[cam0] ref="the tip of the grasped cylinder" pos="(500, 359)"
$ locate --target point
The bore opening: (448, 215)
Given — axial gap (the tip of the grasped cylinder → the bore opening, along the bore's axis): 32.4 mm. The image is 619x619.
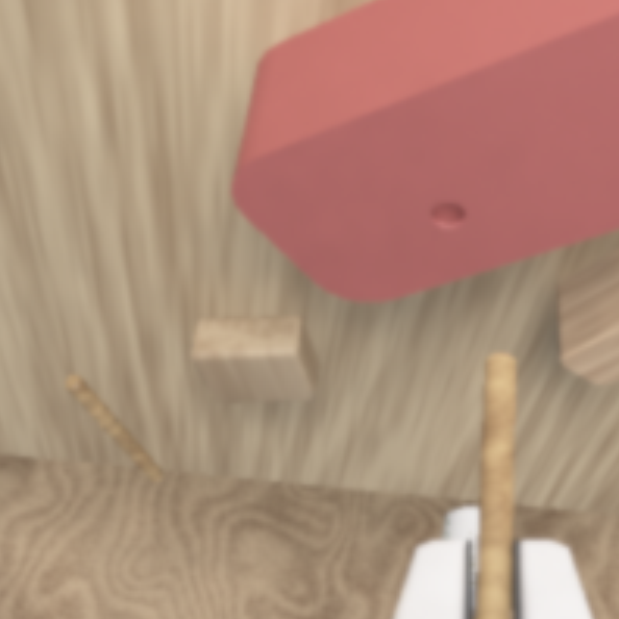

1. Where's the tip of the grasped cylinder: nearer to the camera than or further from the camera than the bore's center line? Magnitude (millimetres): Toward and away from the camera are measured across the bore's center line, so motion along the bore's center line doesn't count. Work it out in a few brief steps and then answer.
Leading end at (500, 359), bore at (448, 215)
Gap along the axis ≈ 32.4 mm
Pushed straight in, it lands at (499, 194)
Its miss has a component of 21.2 px nearer to the camera
Scale that way ≈ 3.94 px/mm
Offset = 21.2 / 3.94 = 5.4 mm
Final answer: nearer, 5.4 mm

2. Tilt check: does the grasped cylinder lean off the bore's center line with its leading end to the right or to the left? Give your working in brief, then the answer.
Leading end at (500, 359)
30 mm back along its center line: (494, 551)
If it were straight, that would be at (502, 556)
The difference has a component of 7.5 px to the left
At about 7.83 px/mm, that's 7.5 / 7.83 = 1.0 mm
Its rear end leans asin(1.0 / 30) = 2° that way, so its leading end points to the right
Final answer: right
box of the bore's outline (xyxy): [431, 204, 464, 226]
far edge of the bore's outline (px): (448, 226)
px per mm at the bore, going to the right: 5.9
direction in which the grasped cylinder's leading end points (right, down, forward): [0.04, -0.76, 0.65]
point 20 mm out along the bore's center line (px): (444, 310)
